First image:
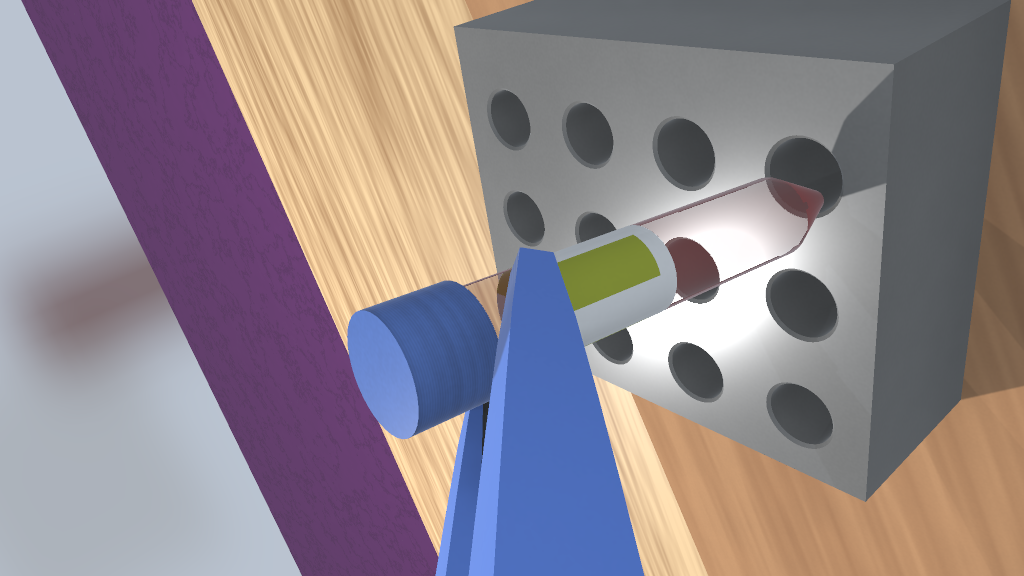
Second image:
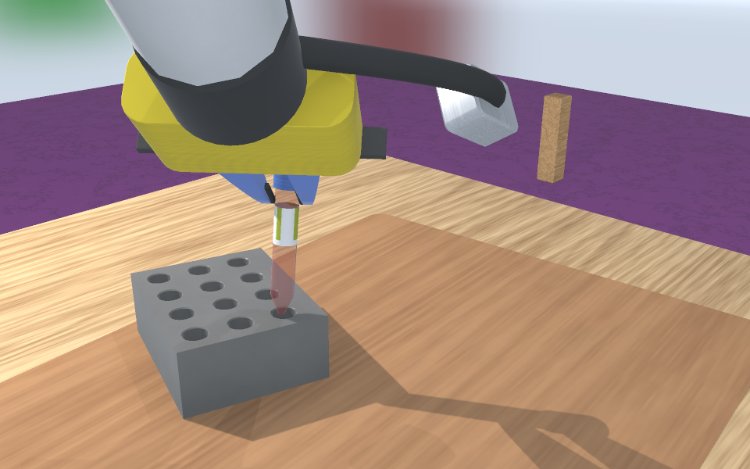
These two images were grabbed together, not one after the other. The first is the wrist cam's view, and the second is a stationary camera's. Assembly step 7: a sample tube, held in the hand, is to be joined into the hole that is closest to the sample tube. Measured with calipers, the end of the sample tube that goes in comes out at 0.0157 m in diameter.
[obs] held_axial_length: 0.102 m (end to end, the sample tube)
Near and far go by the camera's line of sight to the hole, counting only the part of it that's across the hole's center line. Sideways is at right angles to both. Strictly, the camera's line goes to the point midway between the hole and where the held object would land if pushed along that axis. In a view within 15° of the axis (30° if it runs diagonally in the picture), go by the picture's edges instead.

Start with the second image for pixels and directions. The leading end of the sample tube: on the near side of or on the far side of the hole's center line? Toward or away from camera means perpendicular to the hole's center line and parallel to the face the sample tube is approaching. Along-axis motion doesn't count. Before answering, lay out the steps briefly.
The second image: tip at (281,313), hole at (283,312)
The first image: tip at (815,199), hole at (802,177)
Let g be the gap along the axis, d the offset away from the second image's camera, and s the offset to the right in the second image
s ≈ -1.8 mm
In the second image it looks -0.9 mm out along the axis: 0.88 g + 0.48 d = -0.9
In the first image it looks 5.1 mm across the axis (down is positive): -0.87 d - 0.5 s = 5.1
Solving: g = 1.6 mm, d = -4.8 mm
So: near side
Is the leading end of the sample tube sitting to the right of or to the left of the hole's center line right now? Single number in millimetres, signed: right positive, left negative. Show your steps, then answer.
Tip at (281,313), hole at (283,312)
Gap along the axis ≈ 1.6 mm
Pushed straight in, it lands at (281,315)
Its miss has a component of 2.7 px left
Scale that way ≈ 1.49 px/mm
Offset = 2.7 / 1.49 = 1.8 mm
So: -1.8
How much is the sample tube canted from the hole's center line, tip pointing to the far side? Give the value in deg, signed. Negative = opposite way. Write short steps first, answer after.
If it were straight, the sample tube would be seen about 62° from end-on
It's seen about 67° from end-on
Its rear end leans 67 - 62 = 5° to the far side, so its tip points to the near side
So: -5
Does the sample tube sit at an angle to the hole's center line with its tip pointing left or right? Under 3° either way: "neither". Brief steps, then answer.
Tip at (281,313)
50 mm back along its center line: (284,243)
If it were straight, that would be at (278,245)
The difference has a component of 7.0 px right
At about 1.55 px/mm, that's 7.0 / 1.55 = 4.5 mm
Its rear end leans asin(4.5 / 50) = 5° that way, so its tip points left
So: left
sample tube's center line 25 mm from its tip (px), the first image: (736,231)
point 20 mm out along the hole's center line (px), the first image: (745,213)
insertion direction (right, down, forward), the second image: [-0.01, 0.92, 0.39]
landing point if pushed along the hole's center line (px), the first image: (819,196)
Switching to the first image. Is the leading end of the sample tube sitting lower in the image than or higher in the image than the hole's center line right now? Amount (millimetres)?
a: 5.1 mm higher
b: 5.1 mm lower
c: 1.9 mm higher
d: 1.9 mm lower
b
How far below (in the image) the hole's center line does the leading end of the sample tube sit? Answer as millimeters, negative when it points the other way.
5.1
